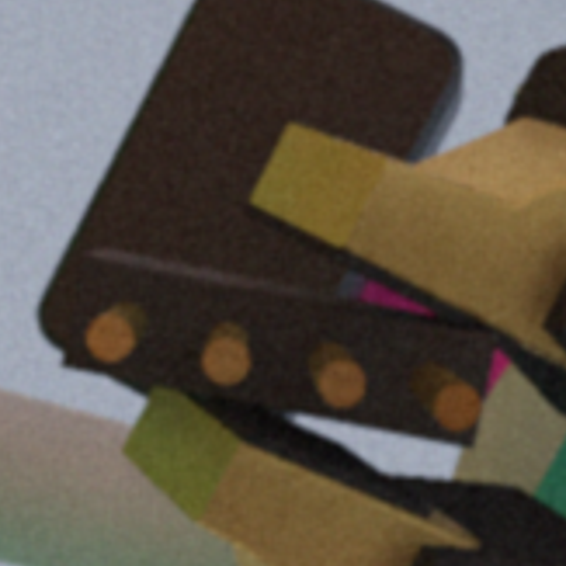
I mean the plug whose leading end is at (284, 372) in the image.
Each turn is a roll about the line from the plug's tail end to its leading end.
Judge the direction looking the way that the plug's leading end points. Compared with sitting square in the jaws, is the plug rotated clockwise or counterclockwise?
Clockwise

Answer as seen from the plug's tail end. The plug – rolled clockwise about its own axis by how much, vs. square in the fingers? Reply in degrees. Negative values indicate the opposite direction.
16

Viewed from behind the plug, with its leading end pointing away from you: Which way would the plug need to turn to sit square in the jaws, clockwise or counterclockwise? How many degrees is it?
16° counterclockwise
